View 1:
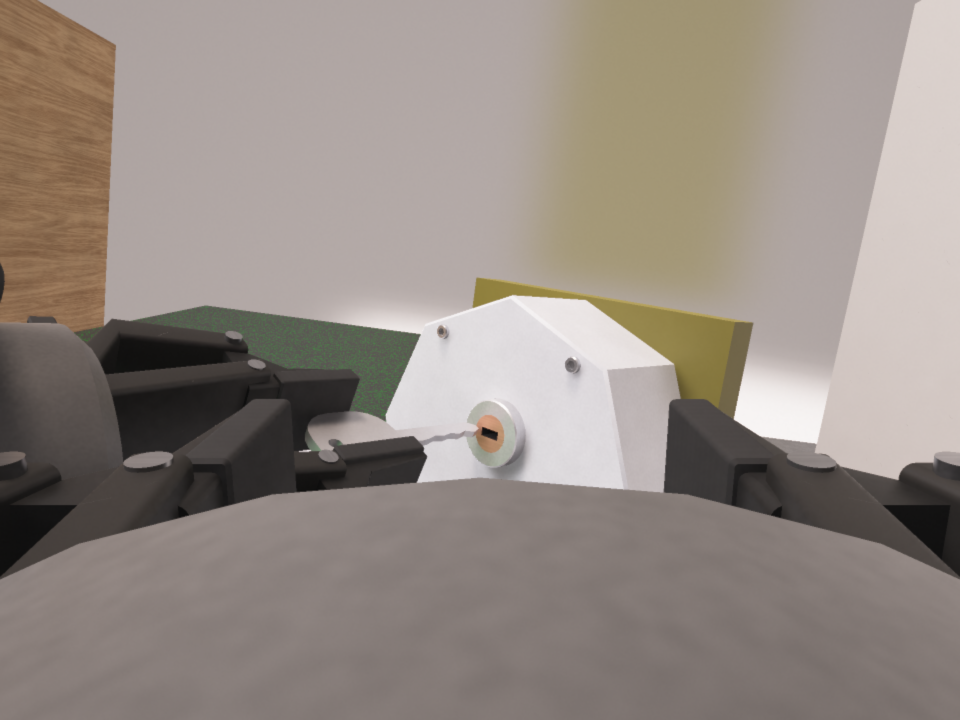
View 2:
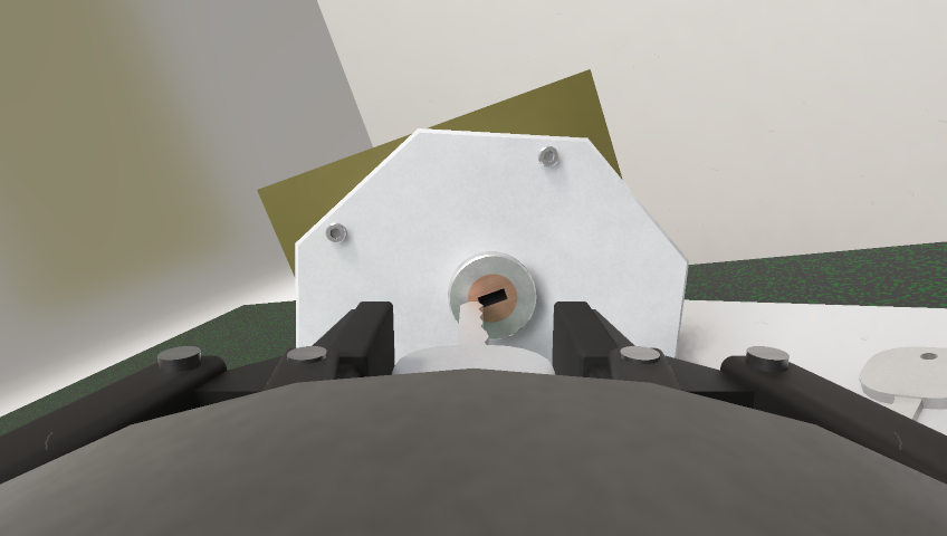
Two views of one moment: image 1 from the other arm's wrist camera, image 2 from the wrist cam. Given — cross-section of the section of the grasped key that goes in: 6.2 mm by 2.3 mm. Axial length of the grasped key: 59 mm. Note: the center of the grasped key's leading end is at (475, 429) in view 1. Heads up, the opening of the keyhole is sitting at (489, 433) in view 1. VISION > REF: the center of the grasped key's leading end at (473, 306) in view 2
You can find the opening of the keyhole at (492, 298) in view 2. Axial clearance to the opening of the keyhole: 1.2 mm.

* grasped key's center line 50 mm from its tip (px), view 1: (344, 446)
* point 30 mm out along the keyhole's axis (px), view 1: (420, 445)
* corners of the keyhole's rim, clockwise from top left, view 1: (482, 426), (498, 432), (497, 441), (481, 435)
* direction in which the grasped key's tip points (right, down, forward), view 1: [0.71, -0.02, 0.71]
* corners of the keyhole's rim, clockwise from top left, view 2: (477, 297), (503, 288), (507, 299), (481, 308)
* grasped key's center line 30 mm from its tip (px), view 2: (473, 350)
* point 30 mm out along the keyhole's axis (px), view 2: (505, 337)
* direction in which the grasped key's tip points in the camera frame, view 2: [0.00, -0.22, 0.98]
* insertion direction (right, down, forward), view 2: [-0.05, -0.20, 0.98]
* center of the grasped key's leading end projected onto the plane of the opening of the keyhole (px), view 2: (473, 304)
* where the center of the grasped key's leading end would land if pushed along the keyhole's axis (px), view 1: (478, 429)

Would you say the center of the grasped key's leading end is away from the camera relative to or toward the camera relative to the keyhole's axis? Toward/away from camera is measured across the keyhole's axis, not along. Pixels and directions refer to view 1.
away

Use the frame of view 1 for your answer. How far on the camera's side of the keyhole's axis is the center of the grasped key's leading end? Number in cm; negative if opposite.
-0.46

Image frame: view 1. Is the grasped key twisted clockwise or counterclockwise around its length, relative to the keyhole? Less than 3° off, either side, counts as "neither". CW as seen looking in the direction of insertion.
clockwise

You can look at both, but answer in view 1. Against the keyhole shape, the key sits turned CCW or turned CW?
CW

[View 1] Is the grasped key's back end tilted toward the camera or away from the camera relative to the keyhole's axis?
away
